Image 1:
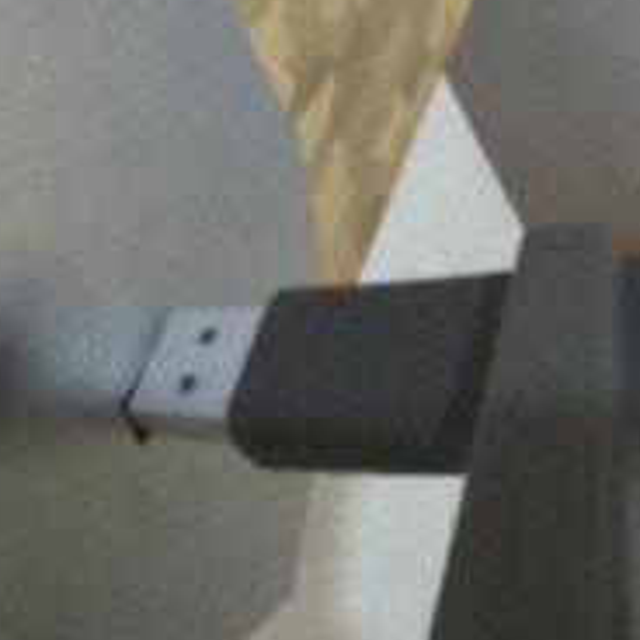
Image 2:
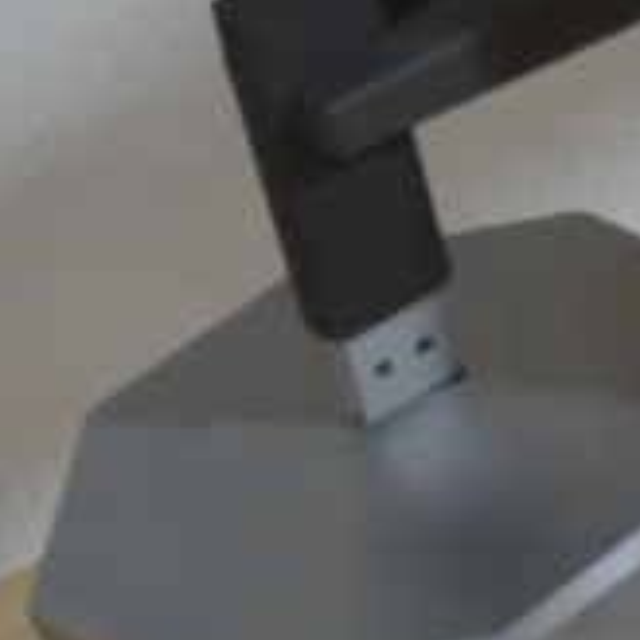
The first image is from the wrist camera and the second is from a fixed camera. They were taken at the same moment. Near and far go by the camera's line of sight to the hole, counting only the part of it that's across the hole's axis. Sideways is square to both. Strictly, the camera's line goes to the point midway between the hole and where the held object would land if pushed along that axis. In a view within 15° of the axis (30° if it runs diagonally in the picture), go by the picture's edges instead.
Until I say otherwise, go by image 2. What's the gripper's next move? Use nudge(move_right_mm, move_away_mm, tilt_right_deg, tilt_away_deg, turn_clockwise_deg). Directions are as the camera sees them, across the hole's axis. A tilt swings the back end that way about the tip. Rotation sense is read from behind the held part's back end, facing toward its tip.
nudge(0.3, 1.4, -5, 3, 19)
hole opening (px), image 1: (161, 386)
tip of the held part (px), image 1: (163, 372)
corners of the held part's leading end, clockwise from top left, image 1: (173, 308), (198, 337), (154, 438), (124, 410)
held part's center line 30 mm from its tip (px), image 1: (467, 371)
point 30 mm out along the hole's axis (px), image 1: (474, 384)
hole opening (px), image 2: (406, 388)
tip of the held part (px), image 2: (404, 390)
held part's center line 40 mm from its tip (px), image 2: (316, 82)
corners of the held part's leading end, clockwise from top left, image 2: (347, 409), (438, 356), (461, 372), (369, 425)
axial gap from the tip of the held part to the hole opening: 0.6 mm
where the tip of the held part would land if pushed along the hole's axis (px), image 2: (406, 395)
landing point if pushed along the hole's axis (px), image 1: (157, 372)
